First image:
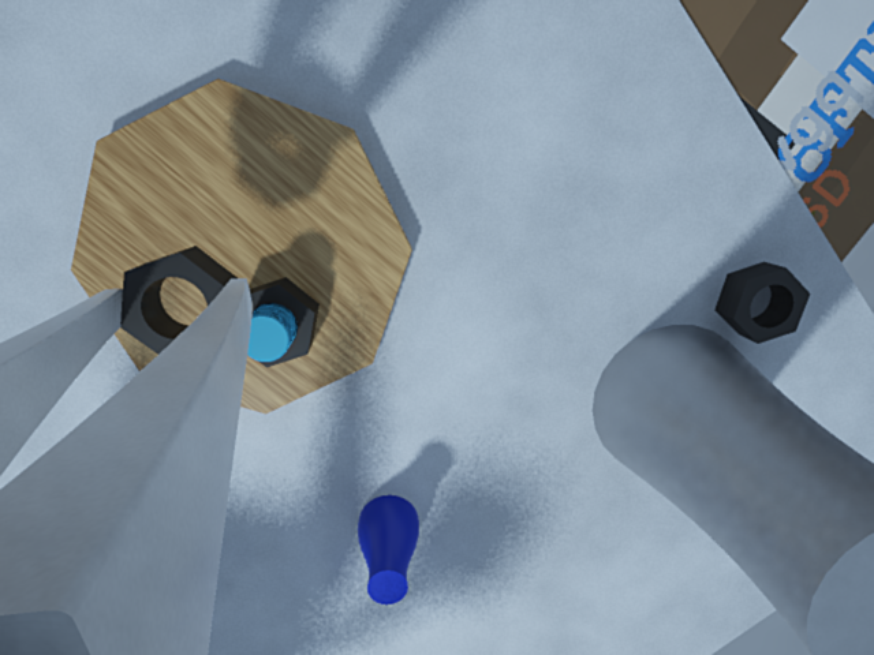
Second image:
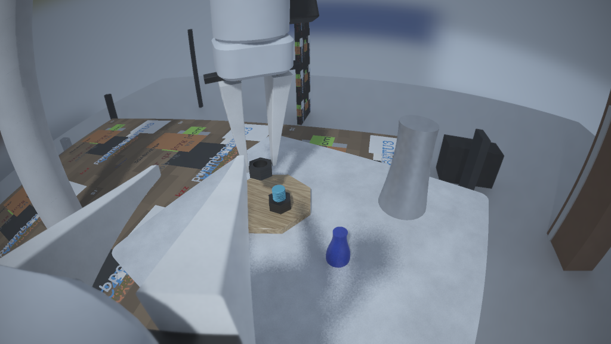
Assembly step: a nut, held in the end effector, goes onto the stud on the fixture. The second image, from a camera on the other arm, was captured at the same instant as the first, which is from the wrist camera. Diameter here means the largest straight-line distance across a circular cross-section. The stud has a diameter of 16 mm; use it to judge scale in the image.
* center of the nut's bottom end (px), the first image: (191, 297)
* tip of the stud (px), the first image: (263, 339)
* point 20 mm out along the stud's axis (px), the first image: (248, 360)
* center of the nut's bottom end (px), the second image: (261, 173)
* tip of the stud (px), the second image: (278, 188)
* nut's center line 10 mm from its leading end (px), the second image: (260, 166)
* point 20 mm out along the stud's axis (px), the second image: (277, 174)
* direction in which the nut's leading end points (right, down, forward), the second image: [-0.01, 0.82, 0.57]
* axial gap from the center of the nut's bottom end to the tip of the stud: 13.7 mm
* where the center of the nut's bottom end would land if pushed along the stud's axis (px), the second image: (262, 183)
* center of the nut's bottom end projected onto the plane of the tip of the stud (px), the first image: (206, 287)

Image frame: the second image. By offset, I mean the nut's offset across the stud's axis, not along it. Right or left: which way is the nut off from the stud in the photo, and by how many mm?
Left, 18.0 mm

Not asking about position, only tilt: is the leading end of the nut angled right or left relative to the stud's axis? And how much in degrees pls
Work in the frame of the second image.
1° left

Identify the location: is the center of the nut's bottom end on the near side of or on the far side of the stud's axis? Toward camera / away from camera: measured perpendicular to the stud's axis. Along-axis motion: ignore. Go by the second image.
far side

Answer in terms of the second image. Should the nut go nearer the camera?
Yes

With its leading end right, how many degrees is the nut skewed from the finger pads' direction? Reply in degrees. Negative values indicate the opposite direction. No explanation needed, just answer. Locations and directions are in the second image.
-1
